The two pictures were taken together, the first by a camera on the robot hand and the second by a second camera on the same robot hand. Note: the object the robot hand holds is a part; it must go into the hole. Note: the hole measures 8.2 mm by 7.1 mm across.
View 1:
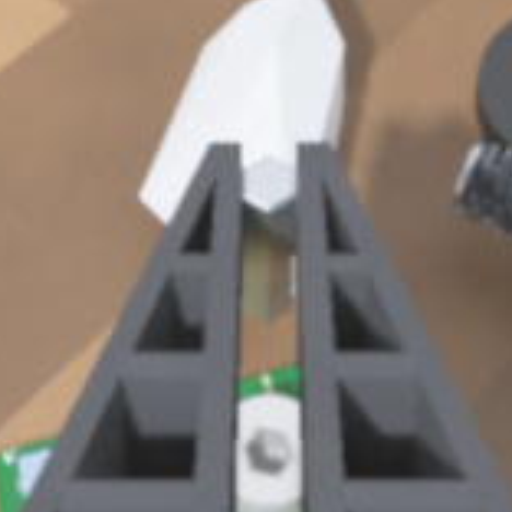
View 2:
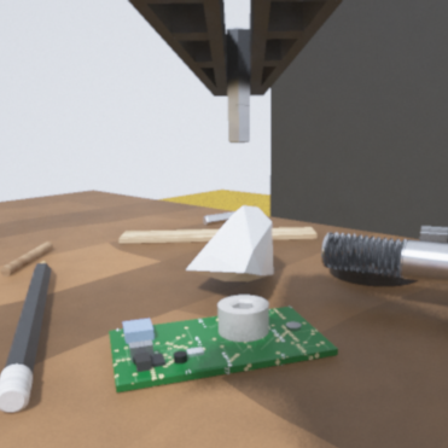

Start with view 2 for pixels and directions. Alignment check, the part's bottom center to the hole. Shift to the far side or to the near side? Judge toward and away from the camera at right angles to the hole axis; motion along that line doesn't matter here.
Far side
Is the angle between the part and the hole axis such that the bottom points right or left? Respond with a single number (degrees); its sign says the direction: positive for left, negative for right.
0
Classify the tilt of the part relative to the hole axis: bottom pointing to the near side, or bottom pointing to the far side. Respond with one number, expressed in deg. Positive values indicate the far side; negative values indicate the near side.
1
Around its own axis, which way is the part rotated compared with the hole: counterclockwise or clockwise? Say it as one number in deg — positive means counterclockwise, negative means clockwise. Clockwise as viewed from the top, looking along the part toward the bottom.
-17
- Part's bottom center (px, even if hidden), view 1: x=267, y=299
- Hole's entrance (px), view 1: x=269, y=448
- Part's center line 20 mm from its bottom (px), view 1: x=268, y=225
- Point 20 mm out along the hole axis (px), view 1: x=270, y=396
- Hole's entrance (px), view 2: x=243, y=304
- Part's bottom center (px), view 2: x=239, y=142
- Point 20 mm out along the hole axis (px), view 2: x=242, y=247
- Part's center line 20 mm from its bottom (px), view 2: x=238, y=69
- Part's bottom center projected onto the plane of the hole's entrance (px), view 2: x=241, y=305
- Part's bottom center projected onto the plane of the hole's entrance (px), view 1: x=266, y=453
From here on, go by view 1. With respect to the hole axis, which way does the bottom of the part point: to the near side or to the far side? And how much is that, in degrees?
1 degree to the far side
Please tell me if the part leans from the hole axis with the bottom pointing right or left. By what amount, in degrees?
0 degrees
